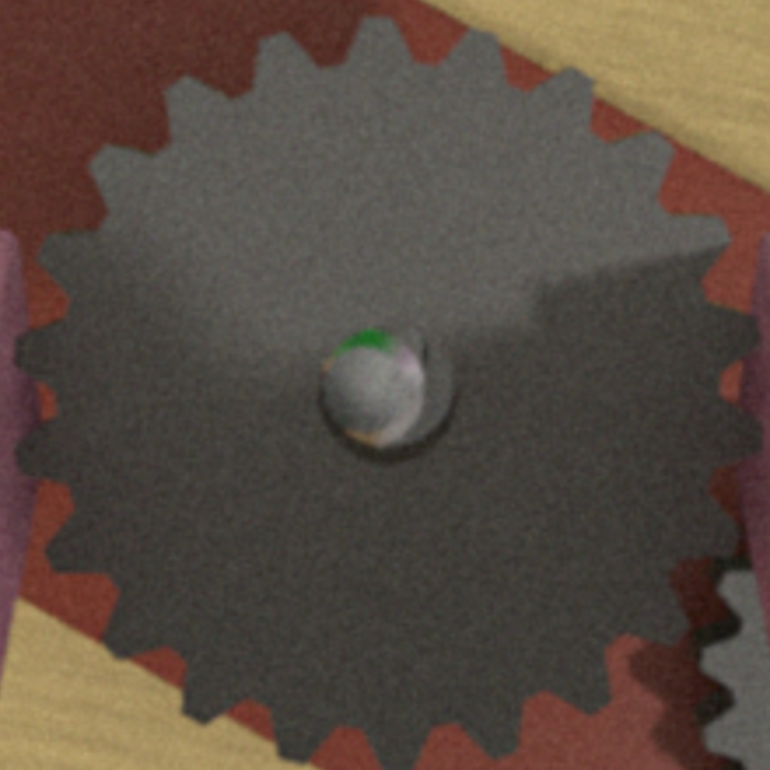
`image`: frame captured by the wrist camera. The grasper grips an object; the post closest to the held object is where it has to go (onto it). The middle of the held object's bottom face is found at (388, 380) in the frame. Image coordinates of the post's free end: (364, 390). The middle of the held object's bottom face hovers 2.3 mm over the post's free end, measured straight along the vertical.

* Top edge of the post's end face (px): (364, 347)
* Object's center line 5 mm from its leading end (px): (388, 389)
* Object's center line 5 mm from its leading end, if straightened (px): (387, 386)
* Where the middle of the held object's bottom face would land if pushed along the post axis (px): (388, 378)

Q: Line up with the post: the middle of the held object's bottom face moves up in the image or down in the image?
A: Down
